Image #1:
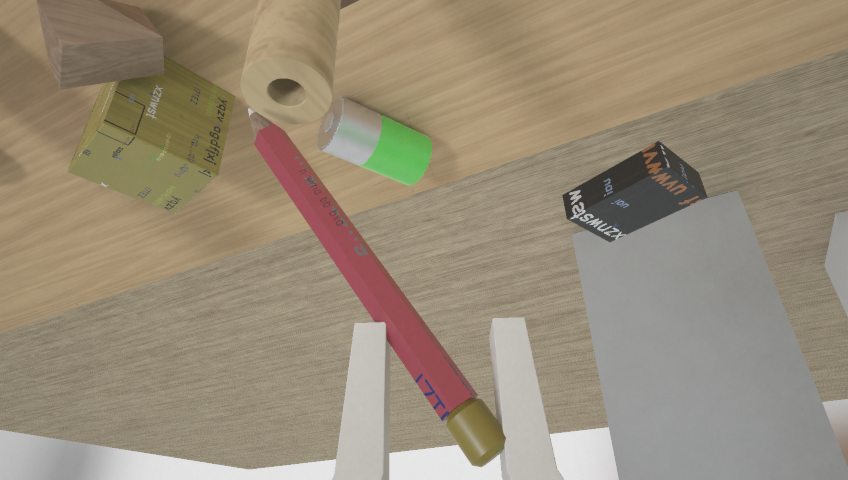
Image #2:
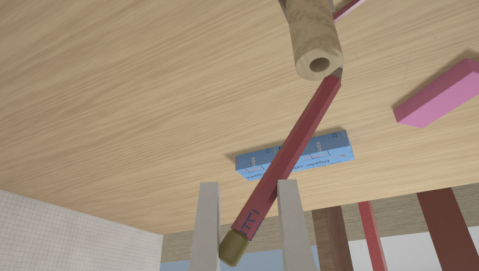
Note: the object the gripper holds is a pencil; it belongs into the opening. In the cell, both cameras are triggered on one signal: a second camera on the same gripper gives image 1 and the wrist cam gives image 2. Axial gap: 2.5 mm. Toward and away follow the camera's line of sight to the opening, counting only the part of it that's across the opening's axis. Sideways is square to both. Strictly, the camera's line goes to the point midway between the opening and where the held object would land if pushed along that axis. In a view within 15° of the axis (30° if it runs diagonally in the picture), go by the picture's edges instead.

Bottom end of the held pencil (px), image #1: (249, 109)
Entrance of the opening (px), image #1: (286, 93)
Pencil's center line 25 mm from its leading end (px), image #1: (301, 183)
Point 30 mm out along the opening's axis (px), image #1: (269, 204)
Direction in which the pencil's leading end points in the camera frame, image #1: [-0.56, -0.70, 0.43]
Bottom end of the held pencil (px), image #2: (342, 65)
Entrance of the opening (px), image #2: (319, 65)
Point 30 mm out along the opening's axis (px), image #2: (332, 125)
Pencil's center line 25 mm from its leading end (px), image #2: (317, 107)
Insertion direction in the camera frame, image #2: [-0.02, -0.86, 0.52]
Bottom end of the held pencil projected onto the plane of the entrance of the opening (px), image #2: (341, 61)
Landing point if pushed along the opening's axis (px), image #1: (251, 101)

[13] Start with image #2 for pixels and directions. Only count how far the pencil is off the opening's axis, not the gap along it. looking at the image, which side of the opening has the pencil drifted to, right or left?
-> right

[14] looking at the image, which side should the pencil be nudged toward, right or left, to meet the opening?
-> left

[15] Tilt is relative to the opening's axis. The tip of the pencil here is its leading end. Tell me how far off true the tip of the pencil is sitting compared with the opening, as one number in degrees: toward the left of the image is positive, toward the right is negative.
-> -30°

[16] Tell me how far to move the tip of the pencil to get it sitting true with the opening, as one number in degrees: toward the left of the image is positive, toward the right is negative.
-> 30°

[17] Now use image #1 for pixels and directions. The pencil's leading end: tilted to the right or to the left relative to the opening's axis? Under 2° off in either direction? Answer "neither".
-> Left

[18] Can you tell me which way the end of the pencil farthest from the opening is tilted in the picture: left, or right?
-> Right
